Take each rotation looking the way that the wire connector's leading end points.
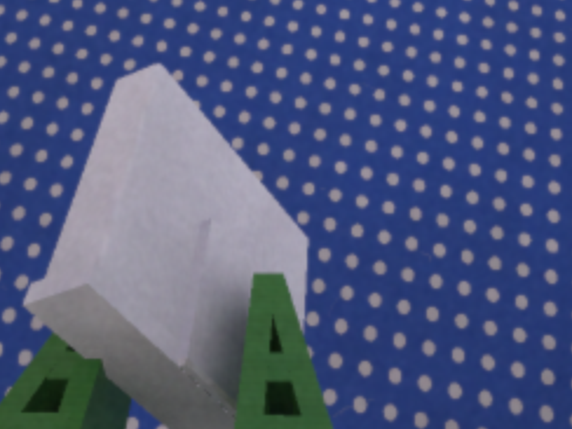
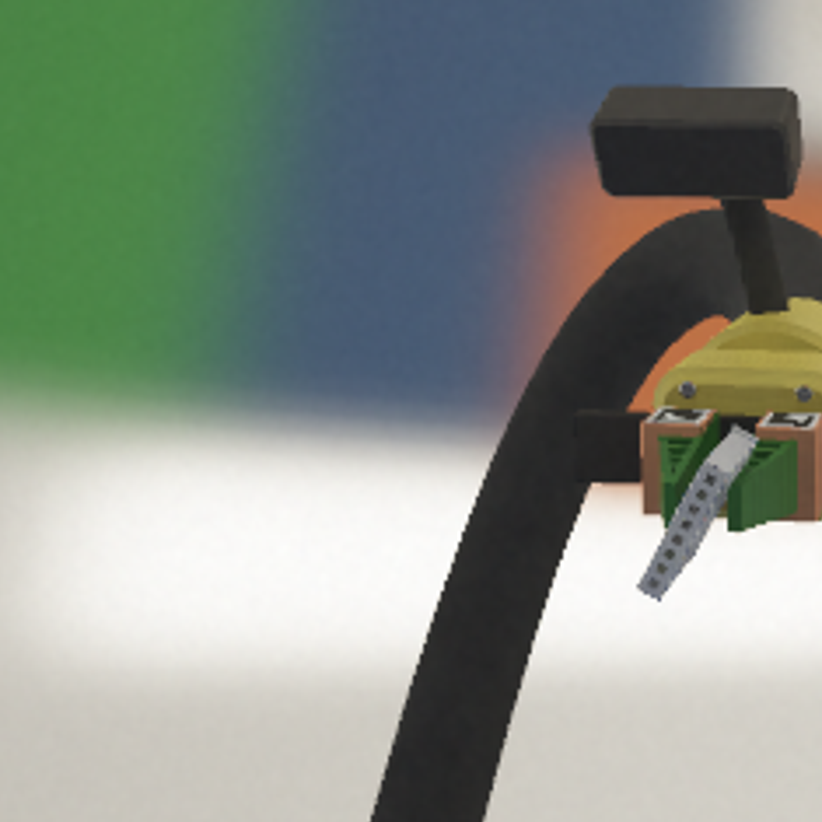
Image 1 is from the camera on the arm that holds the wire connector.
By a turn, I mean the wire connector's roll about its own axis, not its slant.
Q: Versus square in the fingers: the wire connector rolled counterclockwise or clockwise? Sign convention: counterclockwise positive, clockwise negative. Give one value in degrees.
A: +28
